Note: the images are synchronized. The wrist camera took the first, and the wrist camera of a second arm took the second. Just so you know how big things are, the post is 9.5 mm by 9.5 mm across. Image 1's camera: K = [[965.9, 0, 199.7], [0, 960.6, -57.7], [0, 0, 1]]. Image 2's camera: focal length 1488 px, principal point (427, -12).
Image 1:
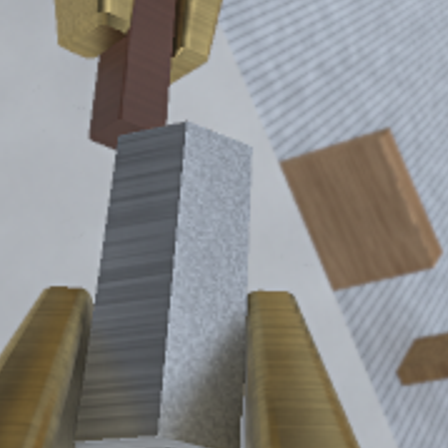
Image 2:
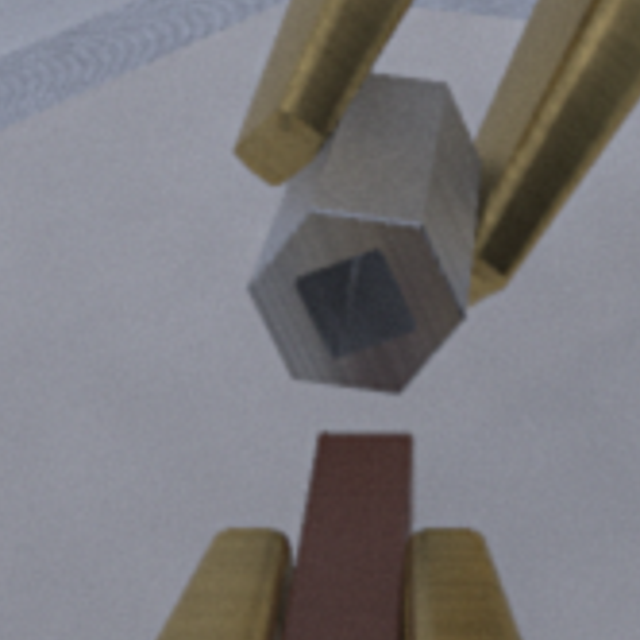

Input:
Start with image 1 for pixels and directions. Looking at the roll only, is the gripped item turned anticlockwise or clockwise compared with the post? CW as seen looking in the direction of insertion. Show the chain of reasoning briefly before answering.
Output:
Across its leading end, its midline runs from (123, 170) to (248, 146)
Matched to the post, that would run from (142, 182) to (230, 133)
So it's rolled about 23° clockwise
=> Clockwise

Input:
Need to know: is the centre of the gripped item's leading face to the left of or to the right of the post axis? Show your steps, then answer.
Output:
Leading end at (184, 158), post at (126, 138)
Gap along the axis ≈ 8.2 mm
Pushed straight on, it lands at (187, 110)
Its miss has a component of 57.9 px to the right
Scale that way ≈ 6.28 px/mm
Offset = 57.9 / 6.28 = 9.2 mm
=> Right

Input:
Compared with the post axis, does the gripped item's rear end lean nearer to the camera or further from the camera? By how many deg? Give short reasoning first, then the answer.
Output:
If it were straight, the gripped item would be seen about 64° from end-on
It's seen about 61° from end-on
Its rear end leans 64 - 61 = 3° nearer to the camera, so its leading end points further from the camera
=> 3 deg nearer

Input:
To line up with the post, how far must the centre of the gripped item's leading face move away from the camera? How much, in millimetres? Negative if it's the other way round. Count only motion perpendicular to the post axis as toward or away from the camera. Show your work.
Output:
Image 1: leading end at (184, 158), post at (126, 138)
Image 2: leading end at (355, 304), post at (365, 475)
Let g be the gap along the axis, d the offset away from image 1's camera, and s the offset to the right in image 1
s ≈ 9.2 mm
In image 1 it looks 2.2 mm out along the axis: 0.89 g + 0.46 d - 0.01 s = 2.2
In image 2 it looks 16.1 mm out along the axis: 0.55 g - 0.73 d + 0.4 s = 16.1
Solving: g = 8.2 mm, d = -10.8 mm
=> +10.8
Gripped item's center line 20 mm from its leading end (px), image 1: (172, 289)
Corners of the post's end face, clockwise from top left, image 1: (86, 138), (119, 118), (167, 138), (133, 157)
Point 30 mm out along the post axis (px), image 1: (107, 325)
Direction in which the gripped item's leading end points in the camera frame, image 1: [0.07, -0.74, 0.66]
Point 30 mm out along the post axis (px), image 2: (382, 327)
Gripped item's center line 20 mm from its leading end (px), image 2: (376, 219)
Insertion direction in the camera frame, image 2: [-0.03, 0.26, -0.96]
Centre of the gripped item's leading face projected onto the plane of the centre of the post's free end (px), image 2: (349, 344)

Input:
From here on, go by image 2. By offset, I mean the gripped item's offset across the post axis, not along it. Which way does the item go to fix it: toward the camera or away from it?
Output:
Away from the camera, 13.8 mm.

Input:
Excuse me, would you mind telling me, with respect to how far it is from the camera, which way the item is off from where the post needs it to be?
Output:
Too near the camera

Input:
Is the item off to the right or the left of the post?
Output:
It's off to the left.

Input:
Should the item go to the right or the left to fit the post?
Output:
It should go to the right.
